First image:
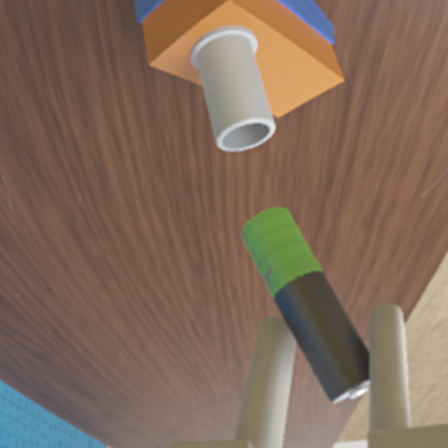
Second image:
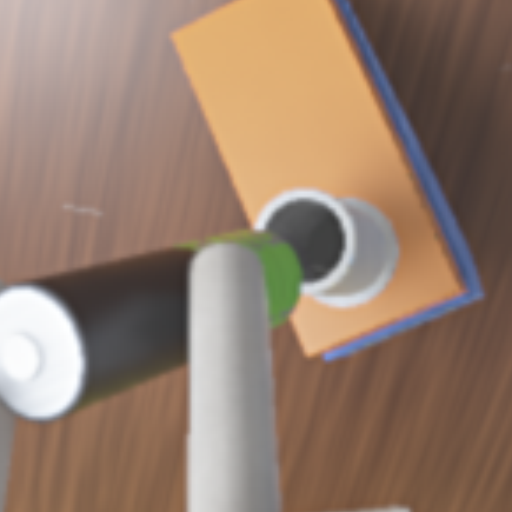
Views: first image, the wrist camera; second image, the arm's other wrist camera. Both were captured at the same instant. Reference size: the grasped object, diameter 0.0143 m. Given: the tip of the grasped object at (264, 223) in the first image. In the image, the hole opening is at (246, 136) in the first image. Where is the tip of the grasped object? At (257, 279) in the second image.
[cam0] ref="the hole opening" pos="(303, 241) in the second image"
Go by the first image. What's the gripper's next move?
Swing the grasped object's rear end 10° to the left and 12° further from the camera, pivoting on its tip. Shift the grasped object 1.9 mm to the right and 7.1 mm further from the camera. Then slide it straight in.
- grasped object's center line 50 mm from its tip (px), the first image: (357, 389)
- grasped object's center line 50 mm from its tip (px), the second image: (27, 354)
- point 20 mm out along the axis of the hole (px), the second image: (272, 232)
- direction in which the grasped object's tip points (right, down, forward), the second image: [0.44, -0.19, 0.88]
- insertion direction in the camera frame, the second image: [0.26, -0.01, 0.96]
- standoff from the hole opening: 30.4 mm
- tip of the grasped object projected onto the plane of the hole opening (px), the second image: (307, 284)
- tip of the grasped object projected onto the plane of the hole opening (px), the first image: (237, 127)
